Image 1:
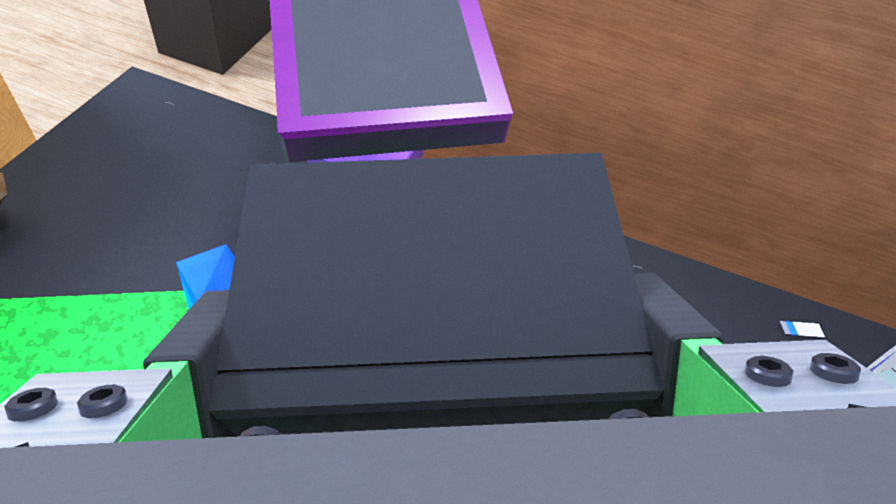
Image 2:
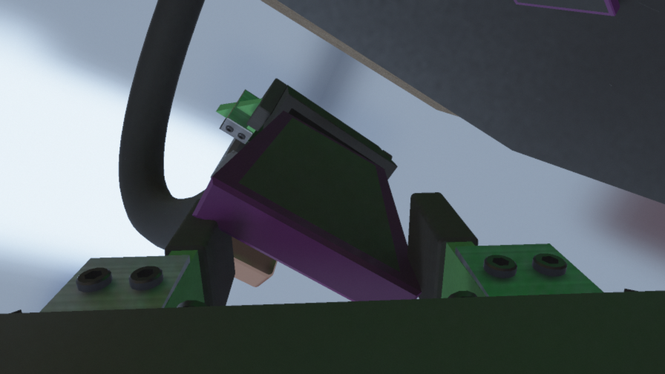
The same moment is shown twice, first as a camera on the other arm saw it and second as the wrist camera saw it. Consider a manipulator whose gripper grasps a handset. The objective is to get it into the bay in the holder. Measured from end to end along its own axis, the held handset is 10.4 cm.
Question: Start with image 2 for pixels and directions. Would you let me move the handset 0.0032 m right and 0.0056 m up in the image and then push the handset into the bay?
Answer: No. That move goes the wrong way. Swing the handset's tail end 9° right, pivoting on its leading end. Twist it 4° clockwise, as seen from its tail end. Shift the handset 0.0032 m right and 0.0056 m down in the image. Then push it straight in.
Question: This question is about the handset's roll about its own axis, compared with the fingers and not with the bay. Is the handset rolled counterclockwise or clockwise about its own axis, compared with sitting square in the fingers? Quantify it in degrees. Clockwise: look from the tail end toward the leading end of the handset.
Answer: 31° clockwise
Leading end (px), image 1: (399, 141)
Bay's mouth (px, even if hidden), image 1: (428, 195)
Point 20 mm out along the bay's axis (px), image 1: (424, 124)
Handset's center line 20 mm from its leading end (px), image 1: (387, 76)
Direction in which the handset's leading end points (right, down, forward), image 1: [0.18, 0.87, -0.46]
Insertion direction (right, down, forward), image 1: [0.05, 0.85, -0.53]
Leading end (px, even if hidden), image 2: (329, 149)
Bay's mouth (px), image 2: (331, 151)
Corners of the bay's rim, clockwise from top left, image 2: (291, 107), (385, 169), (368, 192), (275, 133)
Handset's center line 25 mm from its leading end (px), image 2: (326, 163)
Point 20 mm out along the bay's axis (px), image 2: (336, 162)
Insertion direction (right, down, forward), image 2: [-0.10, -0.31, 0.95]
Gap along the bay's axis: 0.0178 m
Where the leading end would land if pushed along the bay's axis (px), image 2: (325, 140)
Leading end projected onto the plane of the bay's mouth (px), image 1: (400, 205)
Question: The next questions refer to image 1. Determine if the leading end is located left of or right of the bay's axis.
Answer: Left
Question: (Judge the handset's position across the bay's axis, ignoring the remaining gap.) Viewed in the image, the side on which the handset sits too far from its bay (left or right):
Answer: Left
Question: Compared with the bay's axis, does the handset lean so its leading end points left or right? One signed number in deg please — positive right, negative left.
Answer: 8
